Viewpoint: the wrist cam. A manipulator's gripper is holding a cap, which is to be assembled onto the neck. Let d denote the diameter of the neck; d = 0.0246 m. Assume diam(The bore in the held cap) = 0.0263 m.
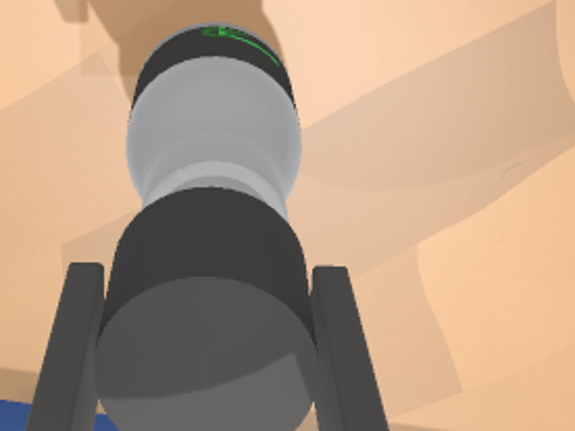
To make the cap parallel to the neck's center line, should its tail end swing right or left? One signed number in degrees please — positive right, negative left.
1

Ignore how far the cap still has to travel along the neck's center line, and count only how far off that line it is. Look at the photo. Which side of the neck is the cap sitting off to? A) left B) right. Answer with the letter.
A

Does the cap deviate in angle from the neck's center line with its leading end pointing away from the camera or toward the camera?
Toward

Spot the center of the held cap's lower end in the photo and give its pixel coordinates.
(209, 273)

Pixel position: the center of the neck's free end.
(213, 232)

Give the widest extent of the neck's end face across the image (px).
144 px

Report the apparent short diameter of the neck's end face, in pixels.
130 px

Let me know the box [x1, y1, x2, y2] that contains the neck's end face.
[142, 165, 285, 295]

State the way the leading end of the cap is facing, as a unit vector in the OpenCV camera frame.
[0.03, -0.45, 0.89]

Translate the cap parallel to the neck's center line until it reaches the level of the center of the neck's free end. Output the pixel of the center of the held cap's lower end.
(209, 232)

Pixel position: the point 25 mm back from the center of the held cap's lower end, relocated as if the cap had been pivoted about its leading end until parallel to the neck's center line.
(208, 362)
